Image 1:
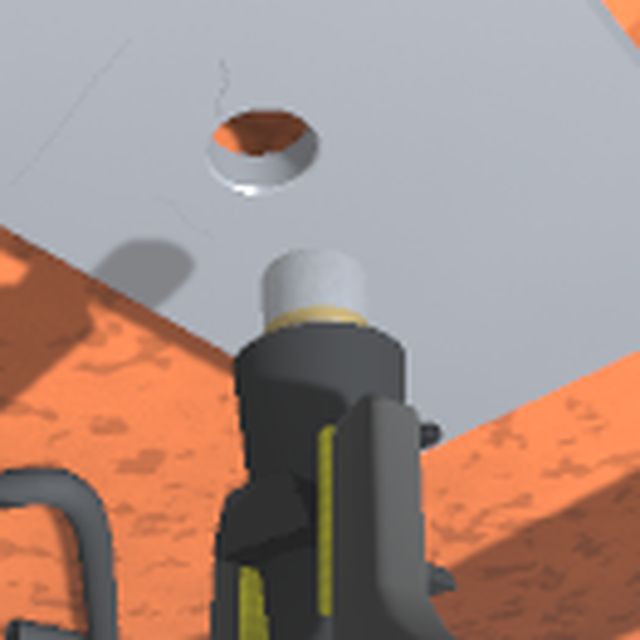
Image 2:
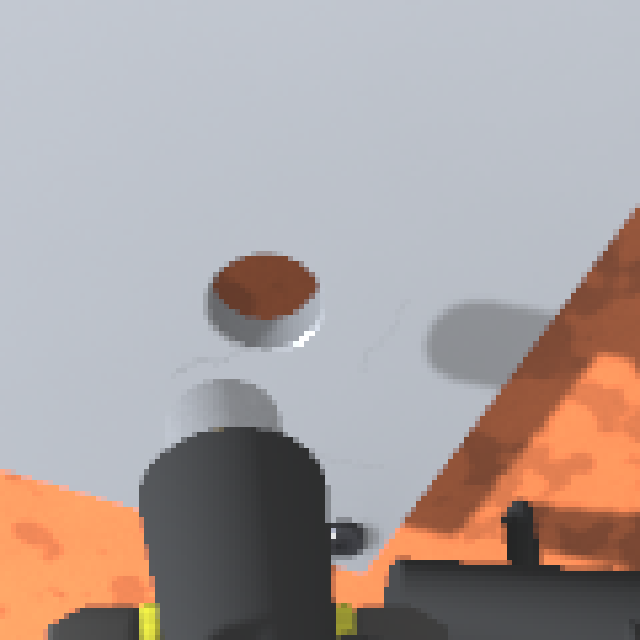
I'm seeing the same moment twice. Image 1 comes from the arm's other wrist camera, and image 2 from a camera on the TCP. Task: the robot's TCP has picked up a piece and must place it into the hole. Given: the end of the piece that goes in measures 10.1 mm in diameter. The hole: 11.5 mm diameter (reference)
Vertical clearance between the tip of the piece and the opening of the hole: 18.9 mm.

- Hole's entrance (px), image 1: (263, 152)
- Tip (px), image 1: (313, 276)
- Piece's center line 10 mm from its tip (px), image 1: (319, 368)
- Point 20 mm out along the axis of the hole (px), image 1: (281, 305)
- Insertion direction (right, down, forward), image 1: [-0.11, -0.88, 0.46]
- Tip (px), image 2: (222, 420)
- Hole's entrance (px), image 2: (265, 305)
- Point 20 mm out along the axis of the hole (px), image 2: (265, 442)
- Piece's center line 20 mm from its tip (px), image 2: (244, 587)
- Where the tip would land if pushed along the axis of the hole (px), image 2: (226, 291)
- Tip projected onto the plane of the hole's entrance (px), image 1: (293, 132)

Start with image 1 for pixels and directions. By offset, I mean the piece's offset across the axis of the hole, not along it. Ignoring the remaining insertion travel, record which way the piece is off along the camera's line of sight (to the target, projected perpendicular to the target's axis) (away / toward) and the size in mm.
Toward, 2 mm

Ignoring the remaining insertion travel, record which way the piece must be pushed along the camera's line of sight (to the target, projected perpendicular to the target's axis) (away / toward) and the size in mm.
Away, 2 mm

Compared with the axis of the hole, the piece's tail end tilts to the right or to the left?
Left

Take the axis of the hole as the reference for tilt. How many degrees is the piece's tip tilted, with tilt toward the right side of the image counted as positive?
3°

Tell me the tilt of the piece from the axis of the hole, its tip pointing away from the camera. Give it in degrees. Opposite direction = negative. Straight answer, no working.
-5

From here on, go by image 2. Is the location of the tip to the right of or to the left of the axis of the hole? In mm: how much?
Left, 4 mm
